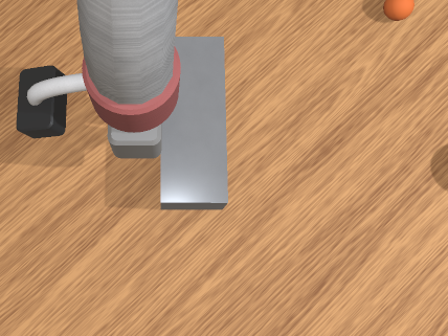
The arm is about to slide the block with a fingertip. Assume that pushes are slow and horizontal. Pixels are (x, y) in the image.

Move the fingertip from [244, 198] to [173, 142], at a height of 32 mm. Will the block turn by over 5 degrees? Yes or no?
Yes
